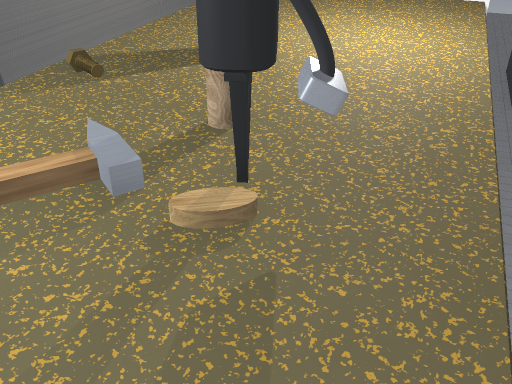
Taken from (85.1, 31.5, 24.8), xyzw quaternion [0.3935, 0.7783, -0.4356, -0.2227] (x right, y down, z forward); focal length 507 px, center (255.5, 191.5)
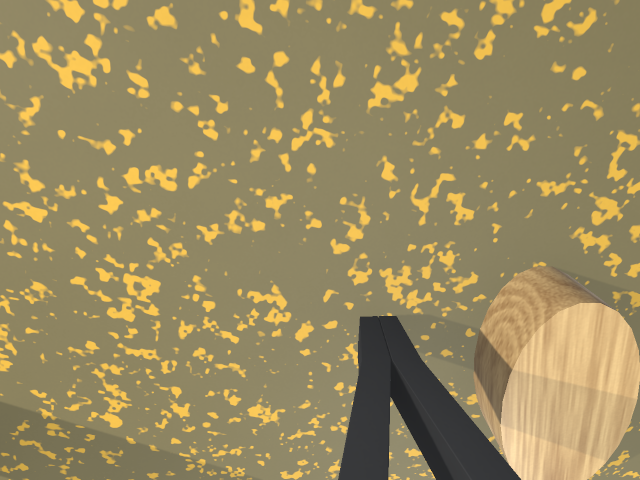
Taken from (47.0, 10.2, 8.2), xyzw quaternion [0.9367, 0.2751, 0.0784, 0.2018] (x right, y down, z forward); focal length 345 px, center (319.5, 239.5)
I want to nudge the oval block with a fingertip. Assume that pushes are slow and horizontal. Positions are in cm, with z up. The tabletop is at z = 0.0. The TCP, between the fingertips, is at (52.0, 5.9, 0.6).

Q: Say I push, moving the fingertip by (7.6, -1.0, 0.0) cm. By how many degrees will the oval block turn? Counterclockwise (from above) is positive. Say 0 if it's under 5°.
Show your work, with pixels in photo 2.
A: The push goes from (376, 331) to (533, 442).
In photo 2, it goes mostly right.
The center of mass is at (548, 388). Projected to the push's height, it's at (542, 381).
The push's line passes below the center of mass.
Pushing right, below the center of mass, turns it counterclockwise.
Answer: 25

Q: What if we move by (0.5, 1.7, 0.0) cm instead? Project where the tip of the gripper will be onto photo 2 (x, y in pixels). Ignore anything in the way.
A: (431, 295)

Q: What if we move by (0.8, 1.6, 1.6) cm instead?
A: (458, 345)

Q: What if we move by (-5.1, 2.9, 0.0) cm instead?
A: (267, 137)
